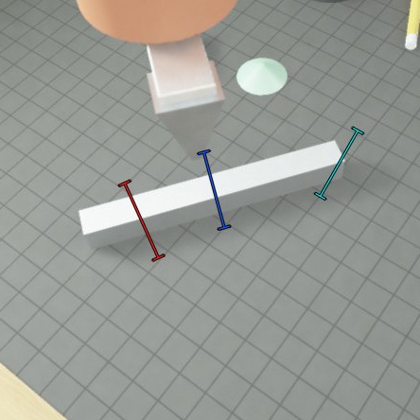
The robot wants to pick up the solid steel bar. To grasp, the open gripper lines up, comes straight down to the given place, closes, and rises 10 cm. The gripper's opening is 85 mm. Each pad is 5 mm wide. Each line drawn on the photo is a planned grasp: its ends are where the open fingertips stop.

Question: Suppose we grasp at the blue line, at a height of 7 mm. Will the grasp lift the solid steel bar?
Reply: Yes
